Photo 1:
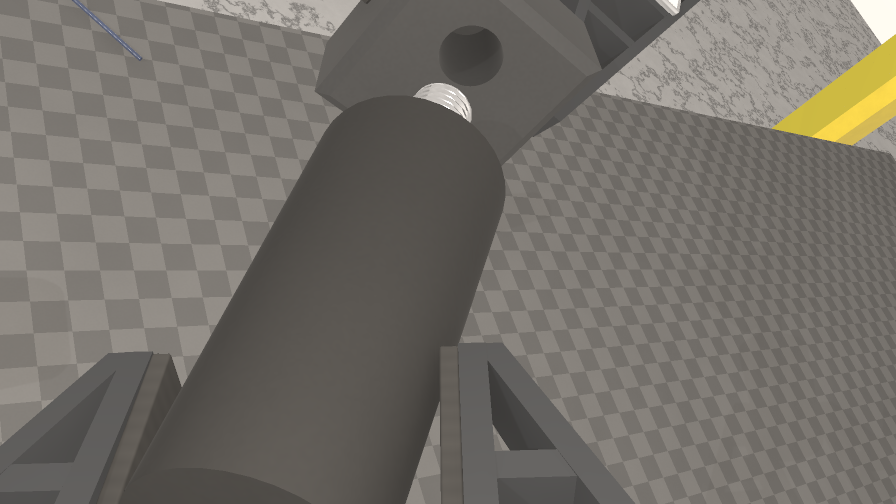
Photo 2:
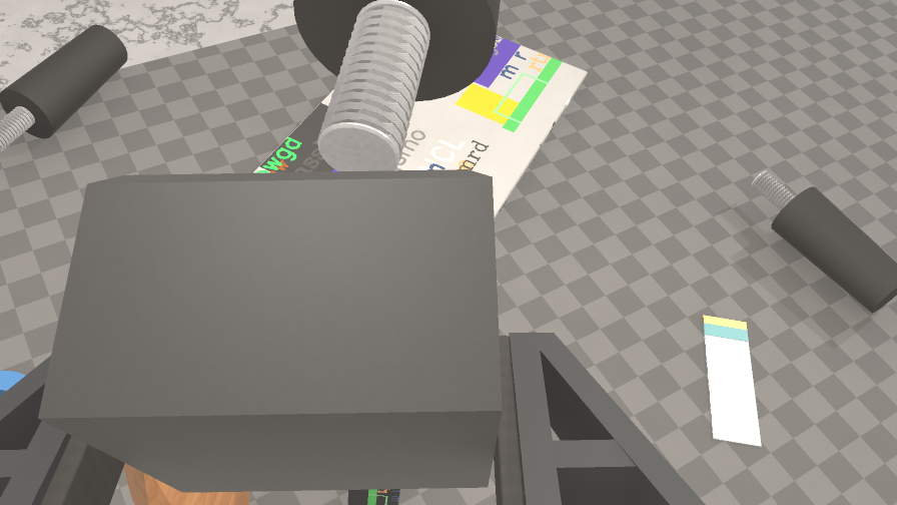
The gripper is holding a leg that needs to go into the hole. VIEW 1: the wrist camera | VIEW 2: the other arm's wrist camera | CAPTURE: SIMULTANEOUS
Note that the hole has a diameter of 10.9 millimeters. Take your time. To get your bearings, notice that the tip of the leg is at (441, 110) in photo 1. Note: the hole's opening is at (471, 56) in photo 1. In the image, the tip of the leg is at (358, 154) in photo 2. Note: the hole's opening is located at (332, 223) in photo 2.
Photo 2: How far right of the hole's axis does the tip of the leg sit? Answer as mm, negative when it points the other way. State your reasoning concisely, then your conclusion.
Tip at (358, 154), hole at (332, 223)
Gap along the axis ≈ 12.1 mm
Pushed straight in, it lands at (354, 248)
Its miss has a component of 23.2 px right
Scale that way ≈ 9.52 px/mm
Offset = 23.2 / 9.52 = 2.4 mm
Answer: 2.4
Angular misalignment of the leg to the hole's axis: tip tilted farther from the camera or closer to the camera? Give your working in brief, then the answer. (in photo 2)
Tip at (358, 154)
20 mm back along its center line: (391, 37)
If it were straight, that would be at (363, 20)
The difference has a component of 11.9 px farther from the camera
At about 5.32 px/mm, that's 11.9 / 5.32 = 2.2 mm
Its rear end leans asin(2.2 / 20) = 6° that way, so its tip points closer to the camera
Answer: Closer
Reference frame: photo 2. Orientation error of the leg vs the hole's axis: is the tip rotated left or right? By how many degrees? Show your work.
Tip at (358, 154)
20 mm back along its center line: (391, 37)
If it were straight, that would be at (363, 20)
The difference has a component of 28.9 px right
At about 7.86 px/mm, that's 28.9 / 7.86 = 3.7 mm
Its rear end leans asin(3.7 / 20) = 11° that way, so its tip points left
Answer: 11° left
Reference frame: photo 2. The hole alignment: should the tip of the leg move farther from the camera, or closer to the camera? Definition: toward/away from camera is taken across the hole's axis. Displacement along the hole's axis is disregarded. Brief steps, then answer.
Photo 2: tip at (358, 154), hole at (332, 223)
Photo 1: tip at (441, 110), hole at (471, 56)
Let g be the gap along the axis, d the offset away from photo 2's camera, and s the offset to the right in photo 2
s ≈ 2.4 mm
In photo 2 it looks 8.1 mm out along the axis: 0.89 g - 0.46 d + 0.01 s = 8.1
In photo 1 it looks 7.7 mm out along the axis: 0.42 g + 0.72 d - 0.56 s = 7.7
Solving: g = 12.0 mm, d = 5.6 mm
Answer: Closer
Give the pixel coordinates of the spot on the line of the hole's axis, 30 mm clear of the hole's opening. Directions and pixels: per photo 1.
(479, 148)
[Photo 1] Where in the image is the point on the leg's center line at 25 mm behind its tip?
(403, 196)
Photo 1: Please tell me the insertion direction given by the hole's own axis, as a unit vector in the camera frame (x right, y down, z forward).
[-0.02, -0.62, 0.79]
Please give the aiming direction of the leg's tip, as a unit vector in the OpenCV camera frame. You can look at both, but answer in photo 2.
[-0.15, 0.83, -0.54]
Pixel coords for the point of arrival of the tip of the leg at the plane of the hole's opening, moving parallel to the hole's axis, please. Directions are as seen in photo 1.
(441, 76)
